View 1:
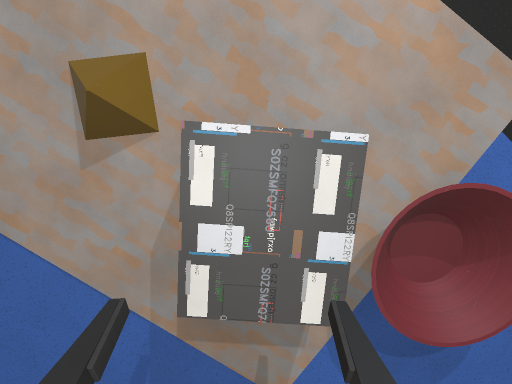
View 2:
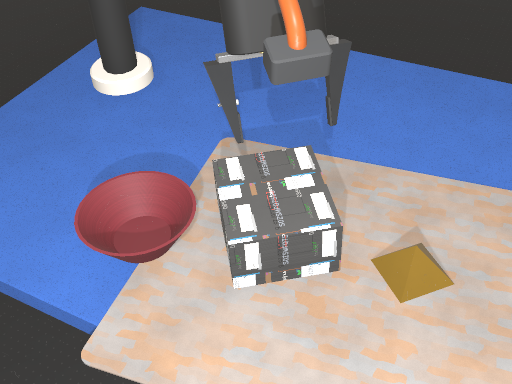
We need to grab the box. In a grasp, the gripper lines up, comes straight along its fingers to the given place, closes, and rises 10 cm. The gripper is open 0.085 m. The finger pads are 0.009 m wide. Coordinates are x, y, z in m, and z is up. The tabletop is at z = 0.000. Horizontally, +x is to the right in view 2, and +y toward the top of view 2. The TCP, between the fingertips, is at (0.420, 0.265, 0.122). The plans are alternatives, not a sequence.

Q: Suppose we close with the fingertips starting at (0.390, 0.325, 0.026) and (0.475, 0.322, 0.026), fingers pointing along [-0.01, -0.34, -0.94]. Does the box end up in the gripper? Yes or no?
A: No

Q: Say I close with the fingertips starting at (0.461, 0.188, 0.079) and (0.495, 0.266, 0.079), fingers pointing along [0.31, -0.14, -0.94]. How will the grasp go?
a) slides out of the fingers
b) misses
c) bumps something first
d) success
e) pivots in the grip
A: b

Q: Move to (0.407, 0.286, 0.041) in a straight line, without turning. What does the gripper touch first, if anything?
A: The box

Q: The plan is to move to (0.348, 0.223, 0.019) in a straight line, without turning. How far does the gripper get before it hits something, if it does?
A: About 0.073 m

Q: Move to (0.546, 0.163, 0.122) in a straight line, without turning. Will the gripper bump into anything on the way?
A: No

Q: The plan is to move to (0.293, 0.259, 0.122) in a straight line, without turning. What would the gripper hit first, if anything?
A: Nothing
